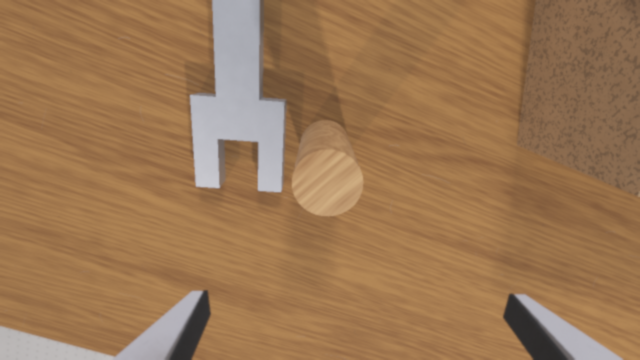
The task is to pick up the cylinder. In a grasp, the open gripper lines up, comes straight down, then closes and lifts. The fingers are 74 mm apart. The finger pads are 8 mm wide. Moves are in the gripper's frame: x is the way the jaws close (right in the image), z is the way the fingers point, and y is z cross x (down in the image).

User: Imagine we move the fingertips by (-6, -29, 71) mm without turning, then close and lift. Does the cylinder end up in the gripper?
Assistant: No.

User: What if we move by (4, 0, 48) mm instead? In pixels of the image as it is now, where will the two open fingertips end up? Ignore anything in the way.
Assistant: (258, 215) and (448, 218)

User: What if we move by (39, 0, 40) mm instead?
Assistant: (351, 226) and (552, 229)

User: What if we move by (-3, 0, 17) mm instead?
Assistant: (217, 260) and (462, 263)

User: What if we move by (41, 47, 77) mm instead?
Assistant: (344, 271) and (483, 273)

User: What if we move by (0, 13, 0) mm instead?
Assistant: (214, 340) and (494, 343)
